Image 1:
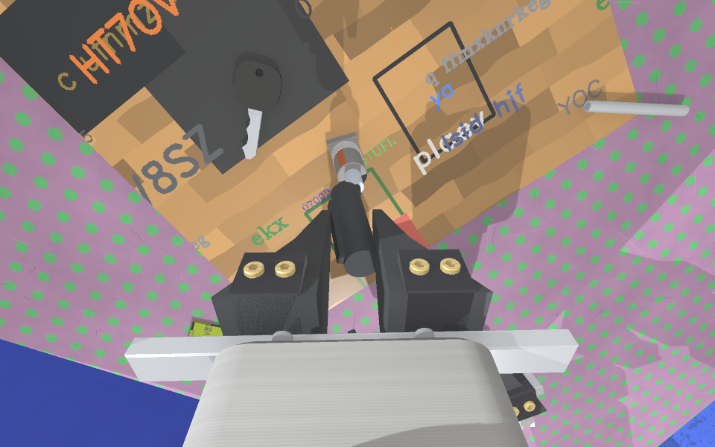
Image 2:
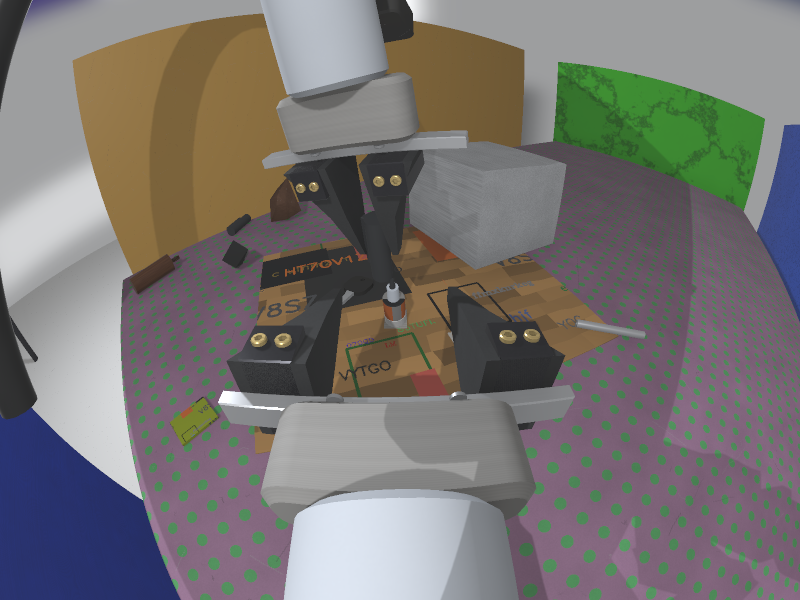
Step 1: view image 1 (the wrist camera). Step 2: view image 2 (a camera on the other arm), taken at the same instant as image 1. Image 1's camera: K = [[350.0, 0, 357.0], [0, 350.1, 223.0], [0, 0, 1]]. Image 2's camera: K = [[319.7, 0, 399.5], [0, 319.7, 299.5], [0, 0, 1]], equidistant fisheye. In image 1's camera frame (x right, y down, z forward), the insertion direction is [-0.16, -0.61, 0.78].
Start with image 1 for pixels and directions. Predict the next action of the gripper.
Move the held item 6.0 mm to the right and 3.7 mm further from the camera. Then guide it straight on.
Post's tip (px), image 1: [358, 196]
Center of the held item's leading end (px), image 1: [344, 193]
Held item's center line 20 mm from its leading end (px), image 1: [351, 219]
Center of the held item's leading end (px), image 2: [382, 275]
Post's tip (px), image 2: [391, 279]
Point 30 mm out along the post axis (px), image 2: [388, 245]
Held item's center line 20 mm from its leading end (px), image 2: [379, 253]
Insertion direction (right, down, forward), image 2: [0.05, 0.61, 0.79]
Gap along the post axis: 0.2 mm
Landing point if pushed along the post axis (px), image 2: [382, 275]
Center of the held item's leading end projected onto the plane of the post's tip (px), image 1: [344, 193]
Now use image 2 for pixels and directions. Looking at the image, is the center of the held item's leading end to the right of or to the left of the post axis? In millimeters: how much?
5.5 mm left
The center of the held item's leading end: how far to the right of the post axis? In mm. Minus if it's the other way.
-5.5
